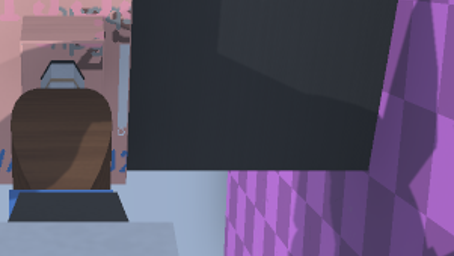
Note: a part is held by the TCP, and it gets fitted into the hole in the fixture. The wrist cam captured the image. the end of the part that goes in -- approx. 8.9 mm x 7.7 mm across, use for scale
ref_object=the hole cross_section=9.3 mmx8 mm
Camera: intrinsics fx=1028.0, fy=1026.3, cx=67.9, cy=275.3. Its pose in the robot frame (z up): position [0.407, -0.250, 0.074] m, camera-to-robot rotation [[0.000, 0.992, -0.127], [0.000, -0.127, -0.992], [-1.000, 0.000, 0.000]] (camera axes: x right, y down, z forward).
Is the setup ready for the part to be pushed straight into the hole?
Yes. It's lined up and straight, so push it straight in.
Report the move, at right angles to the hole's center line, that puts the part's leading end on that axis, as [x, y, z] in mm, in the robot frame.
[0.0, 0.0, 0.0]
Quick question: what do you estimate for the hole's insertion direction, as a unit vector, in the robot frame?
[-0.64, -0.77, 0.00]
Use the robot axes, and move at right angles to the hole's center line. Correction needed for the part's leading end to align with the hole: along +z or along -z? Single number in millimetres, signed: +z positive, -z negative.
0.0
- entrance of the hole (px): (62, 78)
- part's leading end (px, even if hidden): (62, 80)
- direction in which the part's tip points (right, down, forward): [0.00, -0.54, 0.84]
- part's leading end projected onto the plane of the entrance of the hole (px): (62, 78)
